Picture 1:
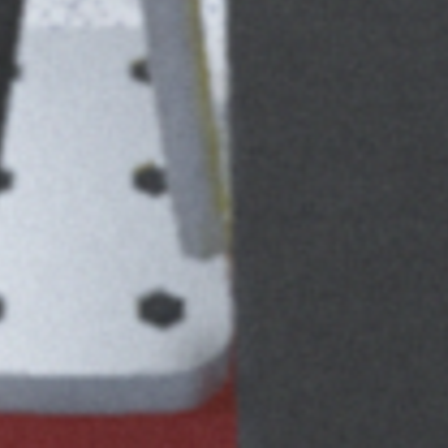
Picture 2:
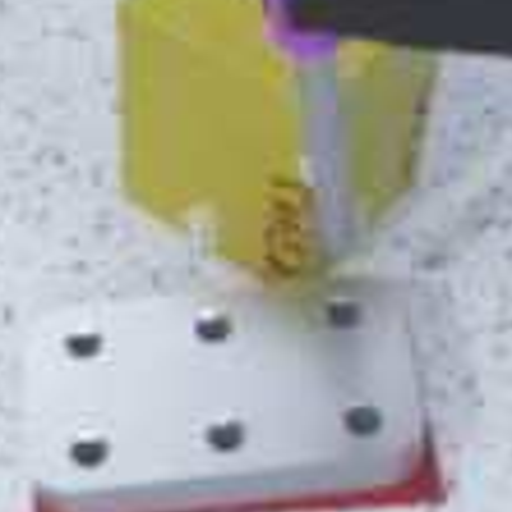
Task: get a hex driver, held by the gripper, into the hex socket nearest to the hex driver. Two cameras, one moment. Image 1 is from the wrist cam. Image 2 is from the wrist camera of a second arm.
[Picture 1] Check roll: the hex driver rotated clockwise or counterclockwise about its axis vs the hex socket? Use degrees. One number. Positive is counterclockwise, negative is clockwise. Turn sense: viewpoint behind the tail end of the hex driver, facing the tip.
-3
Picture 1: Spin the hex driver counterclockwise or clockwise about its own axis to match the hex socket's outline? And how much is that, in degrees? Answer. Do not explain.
3° counterclockwise
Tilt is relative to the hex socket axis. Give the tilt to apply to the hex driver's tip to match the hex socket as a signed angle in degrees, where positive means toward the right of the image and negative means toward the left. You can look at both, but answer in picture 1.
-5°
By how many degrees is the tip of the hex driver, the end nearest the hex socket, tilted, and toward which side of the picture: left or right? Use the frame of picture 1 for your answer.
5° to the right
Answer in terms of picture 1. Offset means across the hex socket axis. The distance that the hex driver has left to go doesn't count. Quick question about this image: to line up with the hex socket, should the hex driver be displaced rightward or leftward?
It should be displaced leftward.
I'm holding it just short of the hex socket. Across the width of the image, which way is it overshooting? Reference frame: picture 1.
To the right.
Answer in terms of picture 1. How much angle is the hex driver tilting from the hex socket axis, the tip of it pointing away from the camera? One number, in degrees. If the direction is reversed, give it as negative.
-4
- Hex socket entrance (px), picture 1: x=162, y=307
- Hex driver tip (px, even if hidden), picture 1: x=204, y=246
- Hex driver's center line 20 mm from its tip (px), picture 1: x=192, y=160
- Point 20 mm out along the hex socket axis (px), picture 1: x=160, y=239
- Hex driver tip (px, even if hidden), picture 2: x=337, y=243
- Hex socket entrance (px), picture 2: x=343, y=312
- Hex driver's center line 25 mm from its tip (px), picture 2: x=329, y=176
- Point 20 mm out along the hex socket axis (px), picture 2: x=343, y=257
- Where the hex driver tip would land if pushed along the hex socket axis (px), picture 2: x=337, y=289
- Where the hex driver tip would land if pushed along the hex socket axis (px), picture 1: x=203, y=304
